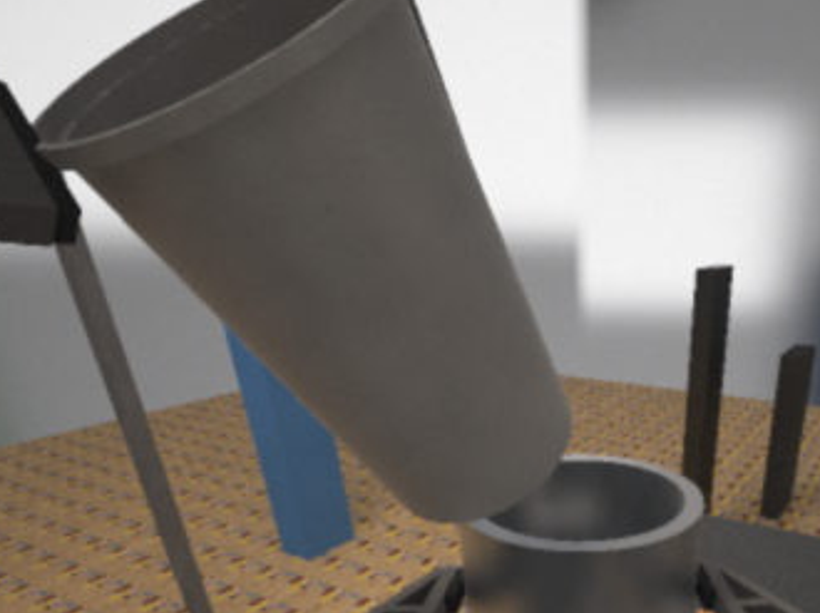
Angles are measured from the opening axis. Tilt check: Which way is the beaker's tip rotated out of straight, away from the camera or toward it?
The tip is rotated 27° away from the camera.
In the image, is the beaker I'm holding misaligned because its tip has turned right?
Yes
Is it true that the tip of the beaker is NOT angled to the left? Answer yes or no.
yes
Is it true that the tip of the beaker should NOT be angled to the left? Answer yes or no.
no
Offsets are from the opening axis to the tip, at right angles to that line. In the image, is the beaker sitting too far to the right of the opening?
No
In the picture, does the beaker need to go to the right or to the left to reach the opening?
It needs to go to the right.
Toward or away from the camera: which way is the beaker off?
Toward the camera
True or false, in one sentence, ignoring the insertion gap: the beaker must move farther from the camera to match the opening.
True, it must move farther from the camera.
